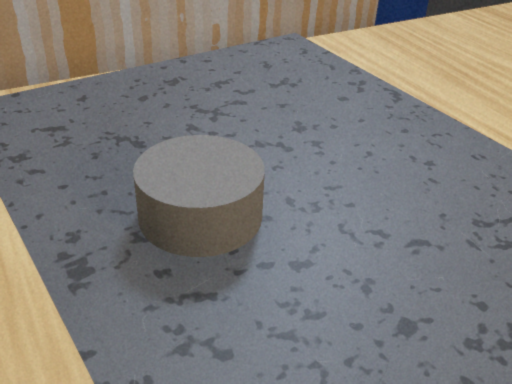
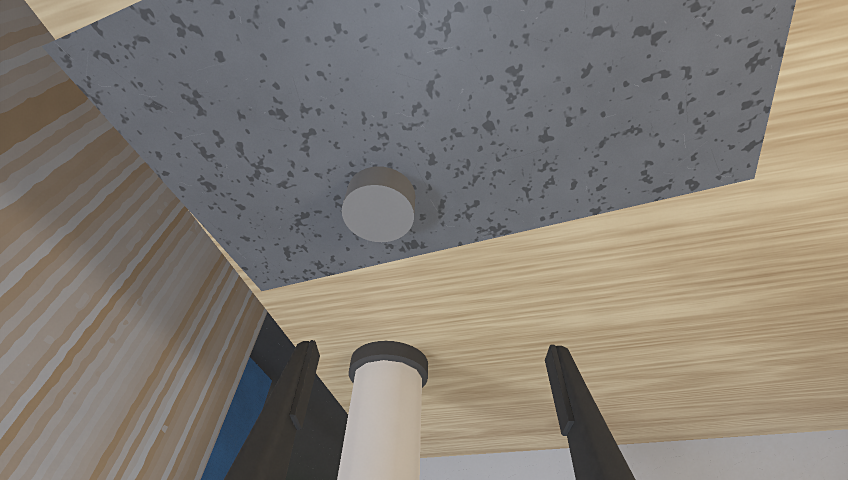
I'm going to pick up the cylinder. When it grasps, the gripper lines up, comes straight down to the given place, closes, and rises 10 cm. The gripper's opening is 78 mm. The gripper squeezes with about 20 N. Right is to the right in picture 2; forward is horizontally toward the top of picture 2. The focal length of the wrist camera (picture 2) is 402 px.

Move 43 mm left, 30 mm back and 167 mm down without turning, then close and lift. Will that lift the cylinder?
No
